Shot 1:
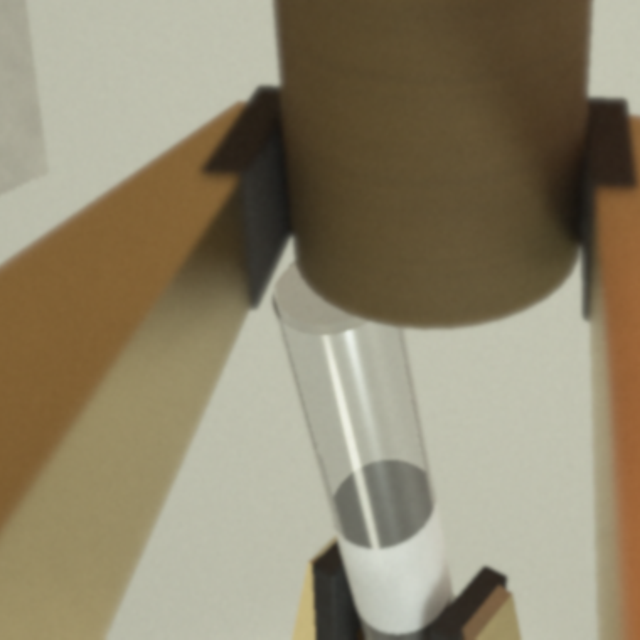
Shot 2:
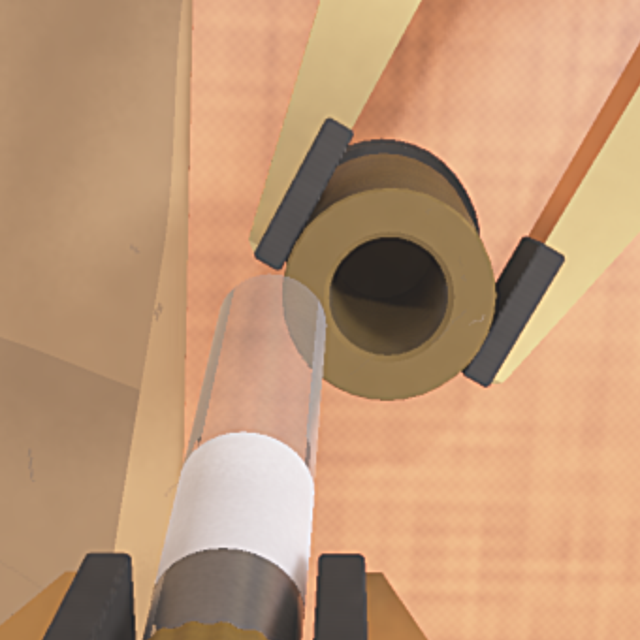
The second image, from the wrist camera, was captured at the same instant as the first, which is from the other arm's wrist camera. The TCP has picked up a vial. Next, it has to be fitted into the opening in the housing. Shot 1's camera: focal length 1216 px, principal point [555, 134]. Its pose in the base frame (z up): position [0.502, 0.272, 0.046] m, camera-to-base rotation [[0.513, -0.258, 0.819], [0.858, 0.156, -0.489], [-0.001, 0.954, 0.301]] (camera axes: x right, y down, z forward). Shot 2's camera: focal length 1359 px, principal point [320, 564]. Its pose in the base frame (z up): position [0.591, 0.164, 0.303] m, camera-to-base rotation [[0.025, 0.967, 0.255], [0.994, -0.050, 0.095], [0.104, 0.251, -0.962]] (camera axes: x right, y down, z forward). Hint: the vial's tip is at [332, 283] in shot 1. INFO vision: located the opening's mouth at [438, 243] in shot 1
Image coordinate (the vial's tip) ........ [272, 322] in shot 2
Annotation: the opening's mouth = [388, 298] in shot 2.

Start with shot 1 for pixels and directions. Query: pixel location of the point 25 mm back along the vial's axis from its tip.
[362, 412]
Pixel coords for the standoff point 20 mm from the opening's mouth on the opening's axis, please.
[440, 382]
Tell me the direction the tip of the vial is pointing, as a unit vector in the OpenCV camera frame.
[-0.05, -0.78, -0.62]
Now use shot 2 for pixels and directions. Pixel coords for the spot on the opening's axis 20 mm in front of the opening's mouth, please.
[392, 330]
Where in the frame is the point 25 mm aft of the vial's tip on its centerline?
[259, 405]
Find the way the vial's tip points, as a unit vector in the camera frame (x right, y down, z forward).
[0.04, -0.56, 0.82]
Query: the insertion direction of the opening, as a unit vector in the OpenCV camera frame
[0.02, -0.40, 0.92]
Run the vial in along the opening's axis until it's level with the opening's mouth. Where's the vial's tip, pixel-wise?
[276, 303]
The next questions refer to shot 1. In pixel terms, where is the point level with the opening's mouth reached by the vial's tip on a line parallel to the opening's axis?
[326, 198]
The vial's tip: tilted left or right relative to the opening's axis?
Left
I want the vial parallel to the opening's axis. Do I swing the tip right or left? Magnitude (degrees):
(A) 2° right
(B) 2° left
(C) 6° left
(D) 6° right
D
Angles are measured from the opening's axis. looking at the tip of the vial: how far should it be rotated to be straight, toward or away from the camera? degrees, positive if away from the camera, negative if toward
+9°
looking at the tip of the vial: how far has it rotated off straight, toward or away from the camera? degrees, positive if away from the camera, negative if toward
-9°
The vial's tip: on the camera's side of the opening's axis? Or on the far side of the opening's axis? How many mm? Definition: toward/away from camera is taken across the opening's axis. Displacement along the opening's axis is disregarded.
11.0 mm to the far side
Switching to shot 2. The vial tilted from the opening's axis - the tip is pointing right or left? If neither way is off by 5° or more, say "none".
none
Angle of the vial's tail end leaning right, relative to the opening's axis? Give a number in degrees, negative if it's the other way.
-1
